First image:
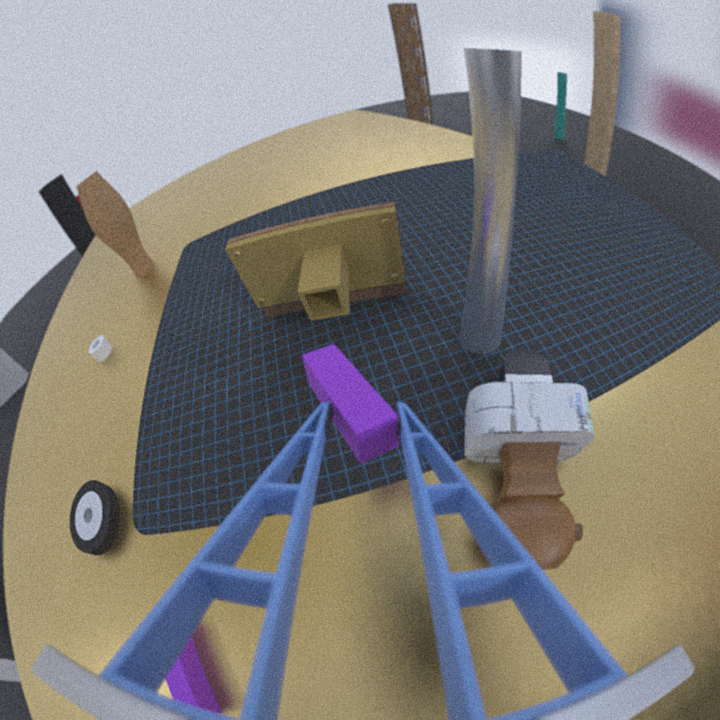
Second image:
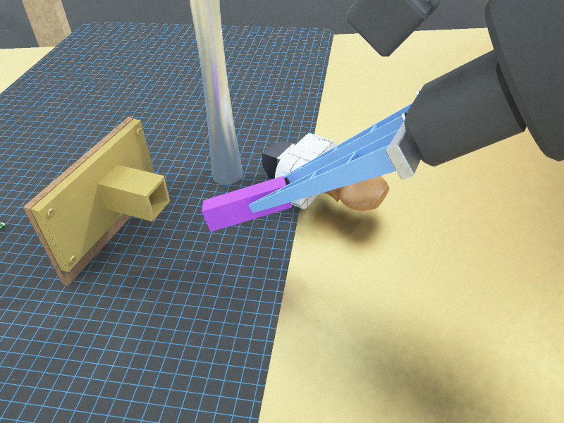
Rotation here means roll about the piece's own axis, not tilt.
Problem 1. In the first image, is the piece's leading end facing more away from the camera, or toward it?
away
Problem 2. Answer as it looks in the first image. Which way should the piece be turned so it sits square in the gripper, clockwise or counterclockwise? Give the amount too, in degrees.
clockwise, 5°
